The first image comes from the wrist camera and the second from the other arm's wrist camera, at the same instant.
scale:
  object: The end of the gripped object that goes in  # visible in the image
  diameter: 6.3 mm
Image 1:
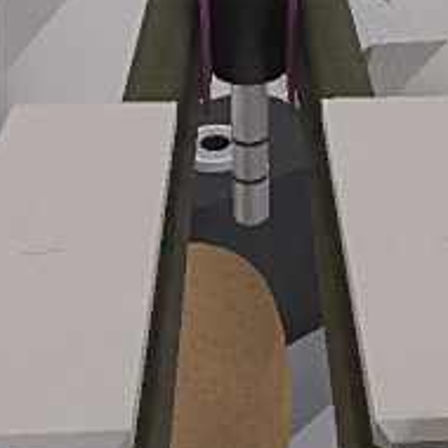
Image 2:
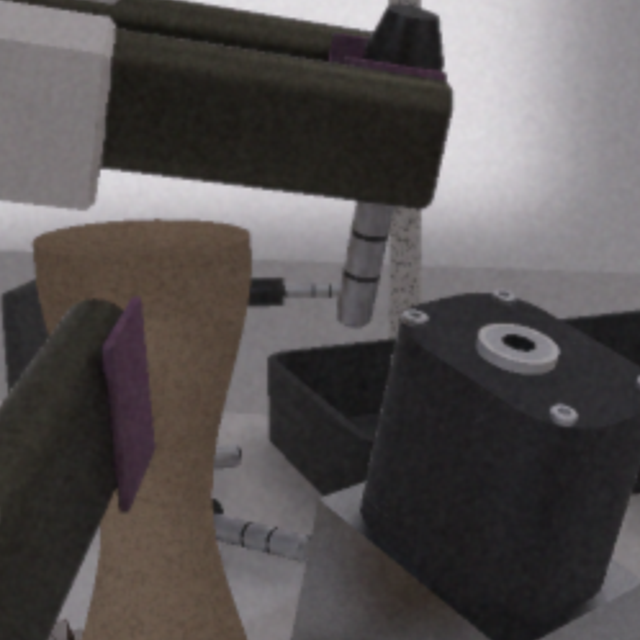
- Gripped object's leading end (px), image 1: [250, 217]
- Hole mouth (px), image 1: [215, 143]
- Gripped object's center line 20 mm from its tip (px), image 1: [249, 119]
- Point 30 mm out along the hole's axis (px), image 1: [211, 15]
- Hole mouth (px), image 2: [518, 343]
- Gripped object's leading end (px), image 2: [351, 321]
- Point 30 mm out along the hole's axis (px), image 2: [557, 194]
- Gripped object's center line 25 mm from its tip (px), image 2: [378, 187]
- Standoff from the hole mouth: 4.7 mm
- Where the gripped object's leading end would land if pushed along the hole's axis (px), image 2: [347, 345]
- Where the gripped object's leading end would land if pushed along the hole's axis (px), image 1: [251, 239]

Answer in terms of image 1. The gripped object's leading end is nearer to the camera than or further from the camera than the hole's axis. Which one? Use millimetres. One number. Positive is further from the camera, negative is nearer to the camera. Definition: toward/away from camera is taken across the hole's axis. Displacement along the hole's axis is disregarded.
-33.4

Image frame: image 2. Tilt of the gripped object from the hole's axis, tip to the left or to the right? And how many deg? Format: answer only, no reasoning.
0 degrees
